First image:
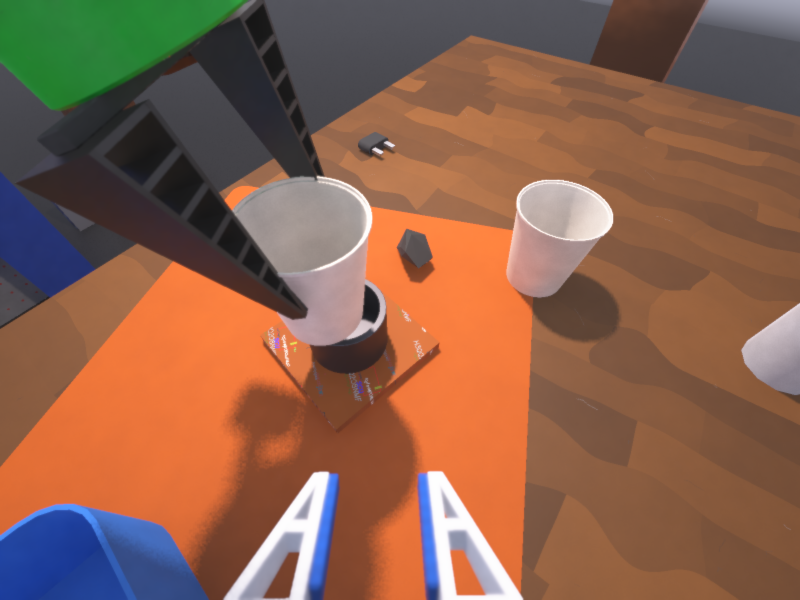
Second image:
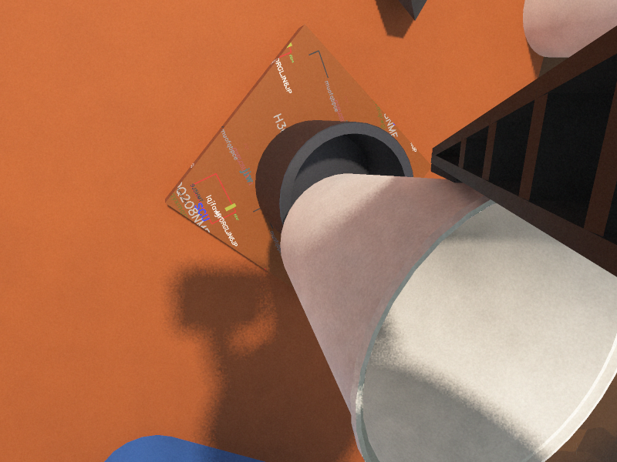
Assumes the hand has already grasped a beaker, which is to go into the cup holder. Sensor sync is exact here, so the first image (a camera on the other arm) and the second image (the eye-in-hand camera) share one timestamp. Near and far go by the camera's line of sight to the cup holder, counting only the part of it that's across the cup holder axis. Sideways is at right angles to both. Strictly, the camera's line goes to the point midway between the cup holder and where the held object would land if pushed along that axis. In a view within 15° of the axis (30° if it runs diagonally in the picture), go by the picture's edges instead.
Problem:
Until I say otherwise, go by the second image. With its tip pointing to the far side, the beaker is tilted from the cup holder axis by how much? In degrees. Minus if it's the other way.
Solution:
0.0
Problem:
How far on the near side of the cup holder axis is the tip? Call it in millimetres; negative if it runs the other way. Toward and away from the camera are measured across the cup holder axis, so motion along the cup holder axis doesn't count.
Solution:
0.8
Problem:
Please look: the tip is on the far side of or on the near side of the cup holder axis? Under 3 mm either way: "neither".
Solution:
neither
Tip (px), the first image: (324, 312)
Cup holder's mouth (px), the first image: (343, 308)
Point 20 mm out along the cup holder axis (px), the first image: (339, 291)
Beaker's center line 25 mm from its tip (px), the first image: (318, 290)
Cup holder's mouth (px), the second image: (351, 199)
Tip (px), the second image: (343, 238)
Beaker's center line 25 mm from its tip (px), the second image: (373, 259)
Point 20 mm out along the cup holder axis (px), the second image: (374, 209)
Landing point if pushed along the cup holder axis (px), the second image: (331, 230)
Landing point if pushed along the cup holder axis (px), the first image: (327, 321)
